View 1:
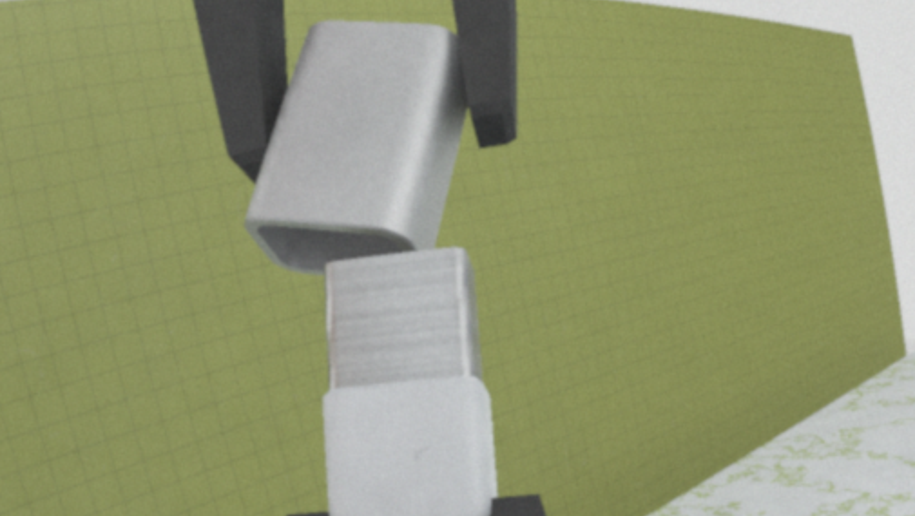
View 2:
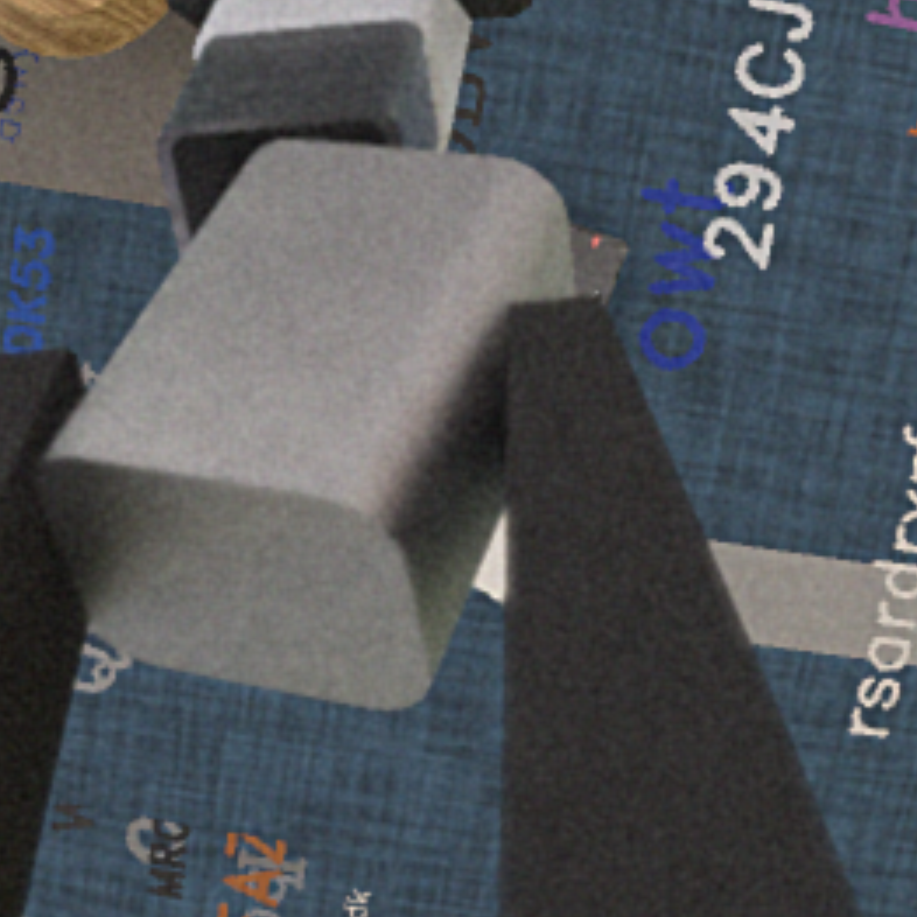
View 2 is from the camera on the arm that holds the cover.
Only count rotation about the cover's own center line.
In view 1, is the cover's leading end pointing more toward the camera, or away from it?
Toward
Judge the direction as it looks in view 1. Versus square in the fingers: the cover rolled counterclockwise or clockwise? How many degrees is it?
0 deg
